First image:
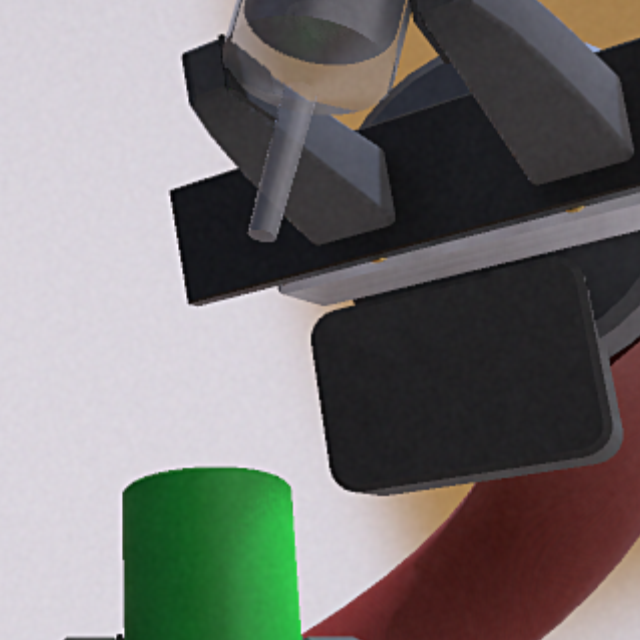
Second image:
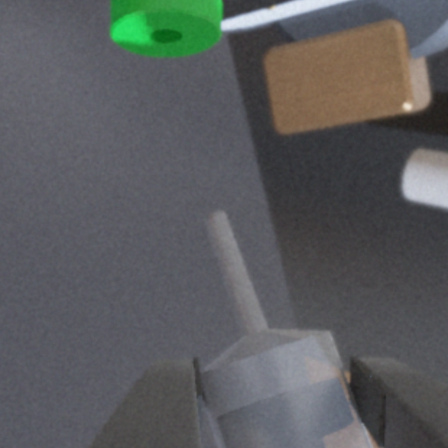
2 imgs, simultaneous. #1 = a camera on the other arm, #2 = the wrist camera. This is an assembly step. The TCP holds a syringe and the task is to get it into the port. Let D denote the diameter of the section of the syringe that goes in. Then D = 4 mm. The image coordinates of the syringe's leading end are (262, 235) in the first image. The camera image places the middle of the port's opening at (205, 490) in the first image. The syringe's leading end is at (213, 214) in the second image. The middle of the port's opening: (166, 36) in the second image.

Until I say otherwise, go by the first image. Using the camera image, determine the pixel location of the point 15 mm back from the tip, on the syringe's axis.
(293, 116)

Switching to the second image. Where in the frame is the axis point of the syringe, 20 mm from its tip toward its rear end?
(259, 346)

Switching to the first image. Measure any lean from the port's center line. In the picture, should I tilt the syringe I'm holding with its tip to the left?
No

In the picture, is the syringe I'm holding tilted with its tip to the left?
Yes

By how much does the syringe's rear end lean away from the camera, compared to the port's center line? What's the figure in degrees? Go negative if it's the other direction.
-5.6

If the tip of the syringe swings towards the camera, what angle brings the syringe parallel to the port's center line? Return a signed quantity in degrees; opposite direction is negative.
+5.6

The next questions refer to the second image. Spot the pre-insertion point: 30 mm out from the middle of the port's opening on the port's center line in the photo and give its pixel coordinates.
(166, 223)

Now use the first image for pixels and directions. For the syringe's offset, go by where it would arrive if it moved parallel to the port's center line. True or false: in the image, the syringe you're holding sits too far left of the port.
False

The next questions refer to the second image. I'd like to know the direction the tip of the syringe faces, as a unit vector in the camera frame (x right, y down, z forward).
[-0.31, -0.93, 0.21]

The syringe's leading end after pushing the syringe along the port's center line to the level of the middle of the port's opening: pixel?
(210, 28)

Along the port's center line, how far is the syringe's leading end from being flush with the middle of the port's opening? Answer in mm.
29 mm

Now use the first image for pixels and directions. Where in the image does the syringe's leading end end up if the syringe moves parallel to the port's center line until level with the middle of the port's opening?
(277, 486)

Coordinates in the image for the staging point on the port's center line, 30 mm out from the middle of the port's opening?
(195, 236)
